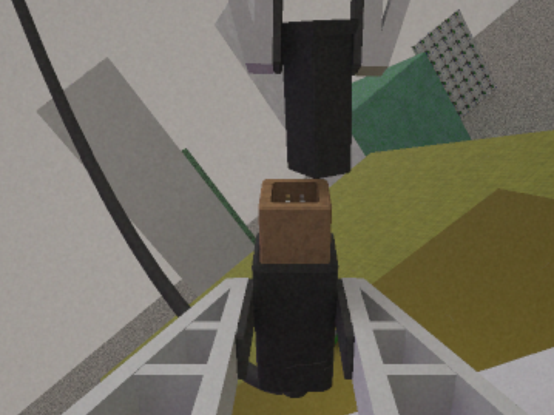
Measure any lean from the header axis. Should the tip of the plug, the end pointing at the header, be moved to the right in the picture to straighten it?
No
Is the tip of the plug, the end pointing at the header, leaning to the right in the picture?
Yes
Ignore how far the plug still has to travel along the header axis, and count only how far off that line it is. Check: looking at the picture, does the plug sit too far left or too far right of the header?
Too far right
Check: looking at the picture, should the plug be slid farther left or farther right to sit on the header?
Farther left
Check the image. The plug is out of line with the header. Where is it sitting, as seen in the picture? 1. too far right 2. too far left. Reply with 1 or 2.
1
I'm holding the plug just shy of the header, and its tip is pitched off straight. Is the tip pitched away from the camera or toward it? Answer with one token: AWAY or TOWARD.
TOWARD
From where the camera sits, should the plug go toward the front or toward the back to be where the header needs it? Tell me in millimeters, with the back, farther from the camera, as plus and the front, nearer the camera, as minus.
-3 mm
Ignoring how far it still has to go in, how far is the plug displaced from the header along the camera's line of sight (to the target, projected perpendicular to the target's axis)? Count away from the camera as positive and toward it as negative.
+3 mm
